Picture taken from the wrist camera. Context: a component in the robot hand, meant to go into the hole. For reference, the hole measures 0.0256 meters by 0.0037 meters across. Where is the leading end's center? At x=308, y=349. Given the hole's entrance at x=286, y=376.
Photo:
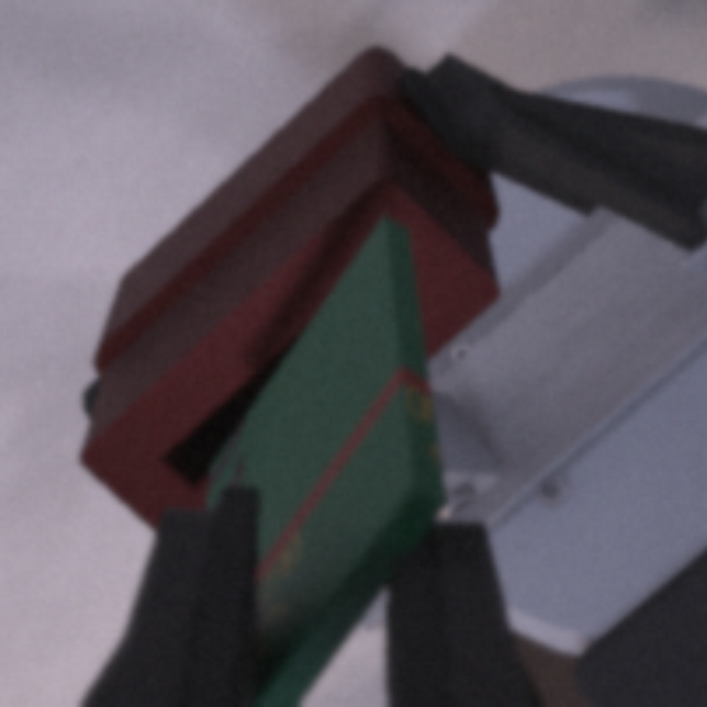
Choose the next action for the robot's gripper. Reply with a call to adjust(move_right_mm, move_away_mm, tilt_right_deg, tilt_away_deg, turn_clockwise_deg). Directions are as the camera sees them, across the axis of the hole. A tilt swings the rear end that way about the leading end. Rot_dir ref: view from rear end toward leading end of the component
adjust(-1.5, 8.6, -2, -1, 13)
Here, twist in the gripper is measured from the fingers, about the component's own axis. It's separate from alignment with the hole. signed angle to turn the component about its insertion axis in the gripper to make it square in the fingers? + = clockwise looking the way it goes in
-30.6°
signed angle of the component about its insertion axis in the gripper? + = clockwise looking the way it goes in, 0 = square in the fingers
+30.6°
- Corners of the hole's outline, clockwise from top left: x=162, y=460, x=382, y=260, x=414, y=291, x=193, y=489
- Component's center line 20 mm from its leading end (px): x=306, y=522
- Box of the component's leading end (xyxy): [210, 213, 408, 480]
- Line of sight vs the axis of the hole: 29.5°
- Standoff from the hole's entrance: 11 mm
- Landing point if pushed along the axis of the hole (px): x=312, y=280
